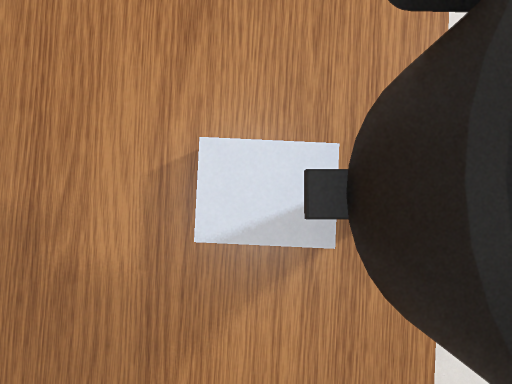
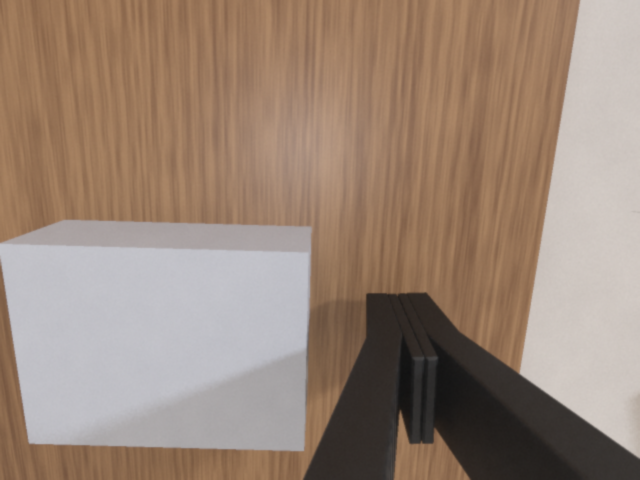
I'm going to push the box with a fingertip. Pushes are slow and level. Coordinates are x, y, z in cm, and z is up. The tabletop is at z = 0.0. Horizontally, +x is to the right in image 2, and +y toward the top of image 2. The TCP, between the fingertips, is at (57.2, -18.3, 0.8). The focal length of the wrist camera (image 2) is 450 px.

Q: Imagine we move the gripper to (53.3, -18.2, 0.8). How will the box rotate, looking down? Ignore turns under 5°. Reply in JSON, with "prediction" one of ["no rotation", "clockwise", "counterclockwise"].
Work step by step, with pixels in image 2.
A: The push goes from (395, 326) to (258, 321).
In image 2, it goes mostly left.
The center of mass is at (177, 329). Projected to the push's height, it's at (183, 320).
The push's line passes through the center of mass.
Pushing left, through the center of mass, slides it with almost no turn.
Answer: {"prediction": "no rotation"}
